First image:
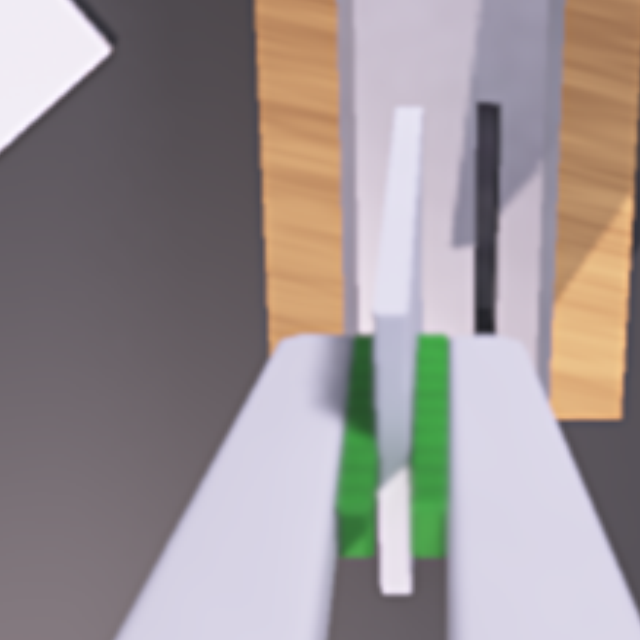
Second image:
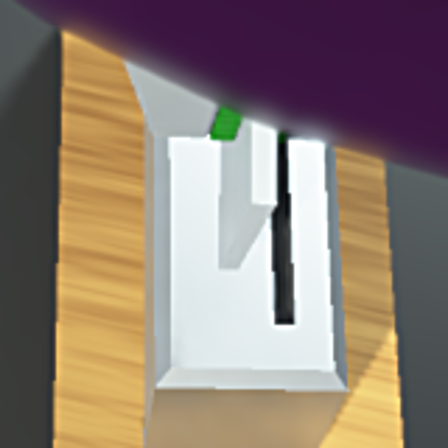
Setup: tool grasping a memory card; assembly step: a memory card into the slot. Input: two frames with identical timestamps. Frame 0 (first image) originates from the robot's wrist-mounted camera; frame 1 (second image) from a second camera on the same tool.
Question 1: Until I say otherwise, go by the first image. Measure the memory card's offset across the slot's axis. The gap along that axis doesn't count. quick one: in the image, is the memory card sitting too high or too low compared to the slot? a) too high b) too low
a
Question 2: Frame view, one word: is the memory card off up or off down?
up
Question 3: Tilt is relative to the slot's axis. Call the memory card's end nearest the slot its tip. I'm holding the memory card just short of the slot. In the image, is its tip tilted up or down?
Up
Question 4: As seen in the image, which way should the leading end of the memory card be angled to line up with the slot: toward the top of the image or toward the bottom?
bottom
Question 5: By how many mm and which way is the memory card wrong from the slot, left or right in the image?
7.1 mm left
